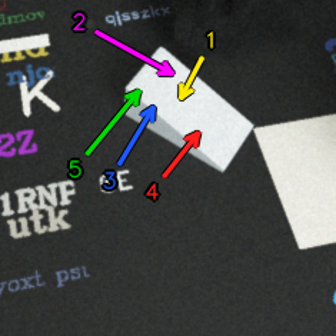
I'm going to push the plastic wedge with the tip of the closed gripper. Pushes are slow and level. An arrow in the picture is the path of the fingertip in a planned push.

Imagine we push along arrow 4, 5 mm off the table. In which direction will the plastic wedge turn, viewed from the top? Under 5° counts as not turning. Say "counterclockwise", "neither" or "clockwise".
counterclockwise

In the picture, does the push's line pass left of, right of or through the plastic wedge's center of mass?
Right of it

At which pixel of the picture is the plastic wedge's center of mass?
(177, 105)

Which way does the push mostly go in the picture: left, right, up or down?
up
